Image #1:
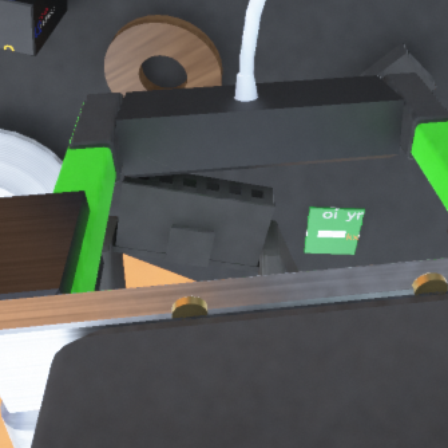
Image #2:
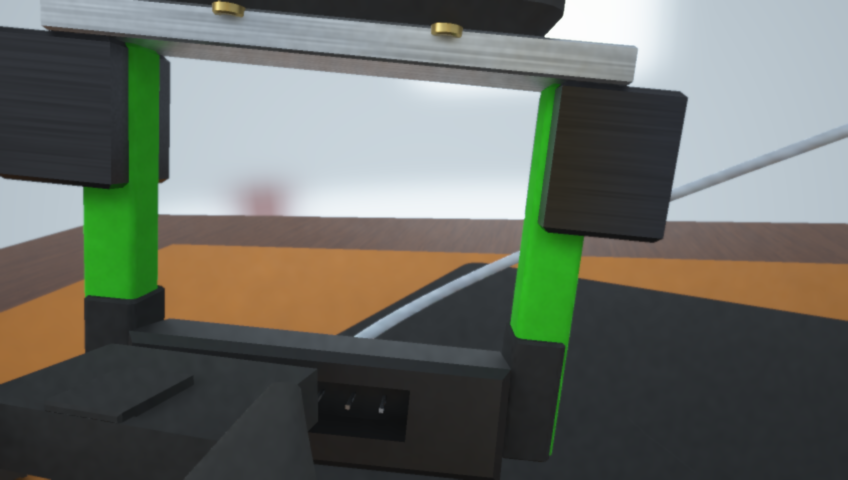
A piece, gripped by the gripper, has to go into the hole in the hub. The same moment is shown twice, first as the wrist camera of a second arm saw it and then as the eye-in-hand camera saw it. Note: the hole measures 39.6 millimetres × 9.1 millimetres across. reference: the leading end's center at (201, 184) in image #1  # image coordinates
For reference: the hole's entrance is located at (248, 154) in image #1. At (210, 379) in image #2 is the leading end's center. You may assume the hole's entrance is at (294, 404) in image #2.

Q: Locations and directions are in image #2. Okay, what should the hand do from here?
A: Swing the piece's back end 15° right and 6° up in the image, pivoting on its leading end. Twist it 4° clockwise, as seen from its back end. Move the piece 12.5 mm right and 5.8 mm down in the image. Then slide it straight in.

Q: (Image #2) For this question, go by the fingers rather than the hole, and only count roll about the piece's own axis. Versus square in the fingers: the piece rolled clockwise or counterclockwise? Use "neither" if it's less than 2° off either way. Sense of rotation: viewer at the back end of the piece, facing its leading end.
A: neither
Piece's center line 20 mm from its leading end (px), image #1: (189, 241)
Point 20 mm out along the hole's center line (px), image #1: (251, 218)
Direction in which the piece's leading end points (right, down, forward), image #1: [0.22, -0.83, -0.52]
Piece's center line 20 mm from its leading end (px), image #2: (107, 438)
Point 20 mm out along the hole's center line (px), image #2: (256, 452)
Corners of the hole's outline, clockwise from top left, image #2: (185, 367), (410, 390), (405, 442), (180, 419)
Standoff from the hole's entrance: 5.3 mm
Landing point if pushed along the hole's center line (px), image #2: (223, 371)
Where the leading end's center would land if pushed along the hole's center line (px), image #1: (199, 166)

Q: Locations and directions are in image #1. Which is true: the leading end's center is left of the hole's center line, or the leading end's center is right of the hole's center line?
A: Left

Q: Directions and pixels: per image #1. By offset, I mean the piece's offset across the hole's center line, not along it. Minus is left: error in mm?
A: -12.9 mm

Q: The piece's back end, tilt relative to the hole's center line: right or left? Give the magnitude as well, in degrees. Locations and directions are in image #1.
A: Left, 14°

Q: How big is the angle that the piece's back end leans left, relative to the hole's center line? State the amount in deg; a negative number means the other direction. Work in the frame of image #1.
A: 14
